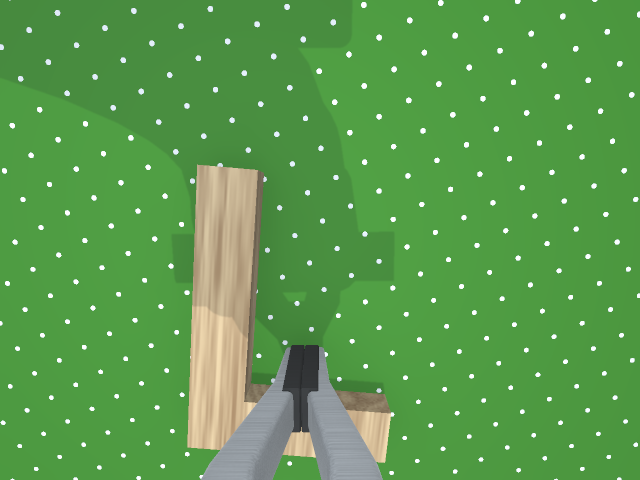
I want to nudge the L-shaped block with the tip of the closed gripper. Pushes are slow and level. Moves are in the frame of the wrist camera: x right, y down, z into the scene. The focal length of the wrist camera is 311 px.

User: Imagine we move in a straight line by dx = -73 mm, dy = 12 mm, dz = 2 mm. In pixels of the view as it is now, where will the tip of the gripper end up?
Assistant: (166, 384)

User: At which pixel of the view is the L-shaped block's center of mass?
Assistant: (257, 350)

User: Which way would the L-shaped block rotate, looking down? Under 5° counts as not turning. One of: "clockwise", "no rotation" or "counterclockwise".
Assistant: clockwise
